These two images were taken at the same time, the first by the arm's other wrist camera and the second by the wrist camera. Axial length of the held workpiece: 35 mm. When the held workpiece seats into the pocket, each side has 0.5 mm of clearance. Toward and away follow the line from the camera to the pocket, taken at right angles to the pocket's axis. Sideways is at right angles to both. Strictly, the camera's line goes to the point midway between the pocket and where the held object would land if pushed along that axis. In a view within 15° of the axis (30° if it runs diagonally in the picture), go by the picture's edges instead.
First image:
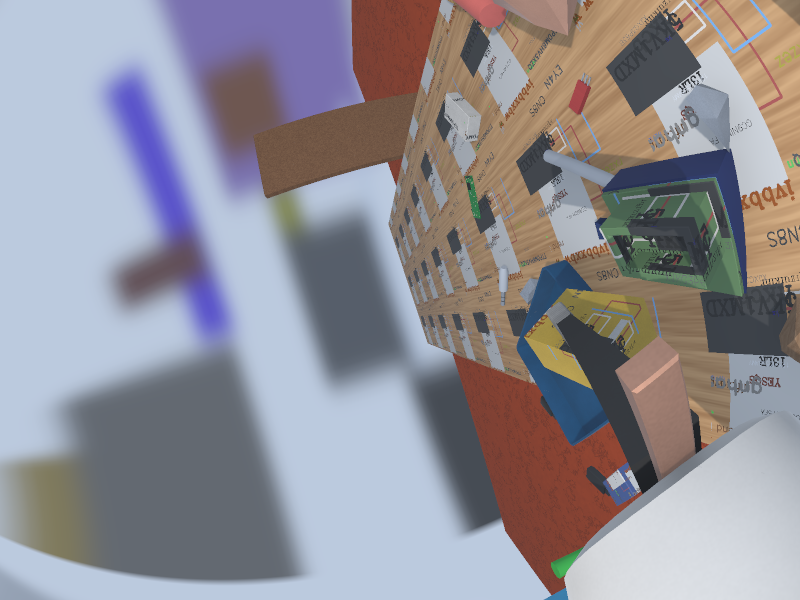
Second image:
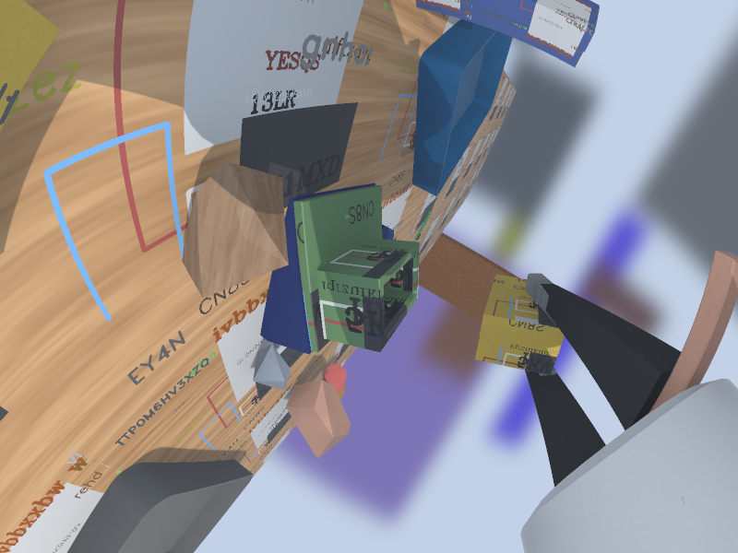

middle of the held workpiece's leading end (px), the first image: [610, 310]
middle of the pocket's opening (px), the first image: [651, 256]
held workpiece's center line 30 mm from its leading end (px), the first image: [573, 357]
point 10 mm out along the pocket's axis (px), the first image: [642, 268]
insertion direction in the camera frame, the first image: [0.74, -0.67, 0.03]
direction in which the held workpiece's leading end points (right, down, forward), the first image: [0.74, -0.67, 0.11]
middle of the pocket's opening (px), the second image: [403, 290]
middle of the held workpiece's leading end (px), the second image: [487, 312]
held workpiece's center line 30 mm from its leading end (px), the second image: [545, 323]
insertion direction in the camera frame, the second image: [-0.91, -0.12, 0.38]
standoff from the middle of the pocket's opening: 45.0 mm
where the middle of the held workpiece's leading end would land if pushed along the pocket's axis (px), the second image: [400, 299]
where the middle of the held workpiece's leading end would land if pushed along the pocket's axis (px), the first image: [653, 251]
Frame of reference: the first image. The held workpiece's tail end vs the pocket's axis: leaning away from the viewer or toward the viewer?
toward
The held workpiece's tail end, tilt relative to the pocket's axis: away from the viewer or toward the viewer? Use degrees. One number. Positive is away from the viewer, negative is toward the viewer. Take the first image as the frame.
-3.8
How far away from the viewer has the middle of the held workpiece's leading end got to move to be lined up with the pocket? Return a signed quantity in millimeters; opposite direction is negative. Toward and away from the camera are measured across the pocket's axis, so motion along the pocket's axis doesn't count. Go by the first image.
4.8
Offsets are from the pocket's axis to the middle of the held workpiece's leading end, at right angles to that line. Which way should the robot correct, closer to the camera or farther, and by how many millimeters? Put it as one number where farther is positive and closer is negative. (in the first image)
+4.8 mm
